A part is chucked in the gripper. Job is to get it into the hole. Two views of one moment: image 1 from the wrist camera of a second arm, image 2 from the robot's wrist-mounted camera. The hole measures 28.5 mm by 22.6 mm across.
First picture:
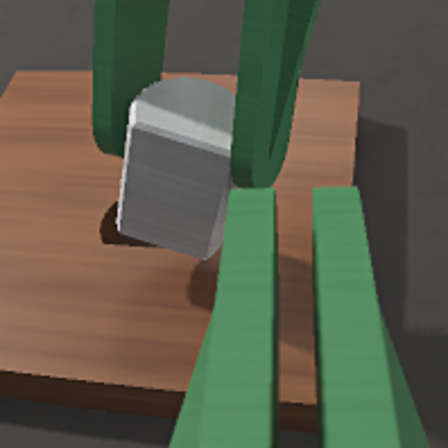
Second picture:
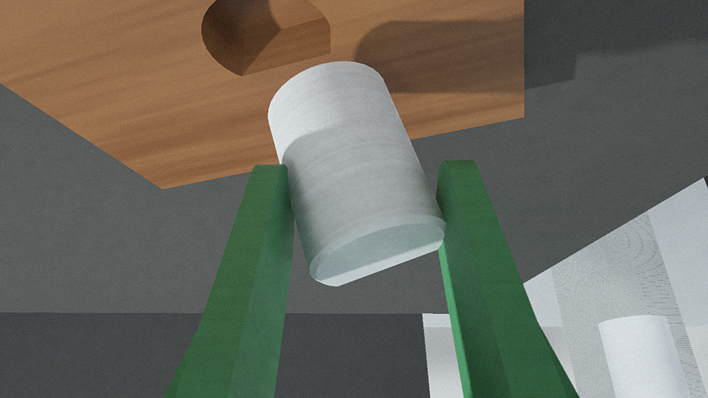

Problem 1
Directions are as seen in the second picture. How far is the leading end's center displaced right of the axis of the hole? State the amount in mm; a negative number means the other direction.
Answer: 13.1
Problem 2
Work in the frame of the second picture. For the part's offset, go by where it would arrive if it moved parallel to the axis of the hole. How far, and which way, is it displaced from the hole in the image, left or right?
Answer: 13.1 mm right
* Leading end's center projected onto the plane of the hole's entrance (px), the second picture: (326, 62)
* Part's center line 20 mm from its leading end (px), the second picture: (352, 177)
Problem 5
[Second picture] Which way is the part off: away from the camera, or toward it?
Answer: away
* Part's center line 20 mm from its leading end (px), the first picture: (181, 172)
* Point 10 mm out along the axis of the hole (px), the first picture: (145, 198)
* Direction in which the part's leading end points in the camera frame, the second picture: [-0.28, -0.84, 0.47]
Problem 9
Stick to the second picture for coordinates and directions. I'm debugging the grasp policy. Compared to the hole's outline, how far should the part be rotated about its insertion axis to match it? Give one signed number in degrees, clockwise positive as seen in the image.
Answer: -5°
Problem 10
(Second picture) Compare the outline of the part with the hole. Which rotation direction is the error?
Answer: Clockwise
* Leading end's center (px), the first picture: (170, 226)
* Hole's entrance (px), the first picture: (150, 224)
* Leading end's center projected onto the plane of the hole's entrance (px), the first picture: (176, 257)
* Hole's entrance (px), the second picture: (268, 40)
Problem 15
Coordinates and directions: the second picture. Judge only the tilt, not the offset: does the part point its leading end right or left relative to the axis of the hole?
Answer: Left
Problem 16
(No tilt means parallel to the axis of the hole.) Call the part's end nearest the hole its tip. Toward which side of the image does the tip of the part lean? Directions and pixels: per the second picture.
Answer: Left
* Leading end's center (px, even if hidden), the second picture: (327, 104)
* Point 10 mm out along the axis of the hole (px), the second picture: (266, 76)
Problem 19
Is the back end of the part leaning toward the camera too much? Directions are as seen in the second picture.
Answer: Yes
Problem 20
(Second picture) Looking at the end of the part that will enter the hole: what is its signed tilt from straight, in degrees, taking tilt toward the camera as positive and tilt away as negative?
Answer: -5°
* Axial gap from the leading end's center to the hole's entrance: 11.9 mm
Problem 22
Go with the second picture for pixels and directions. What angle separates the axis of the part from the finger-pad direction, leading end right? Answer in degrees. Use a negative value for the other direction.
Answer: -16
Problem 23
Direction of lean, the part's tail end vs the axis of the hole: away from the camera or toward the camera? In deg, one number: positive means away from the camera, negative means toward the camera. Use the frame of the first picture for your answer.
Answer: -7
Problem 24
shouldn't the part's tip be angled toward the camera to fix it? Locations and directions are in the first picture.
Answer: yes
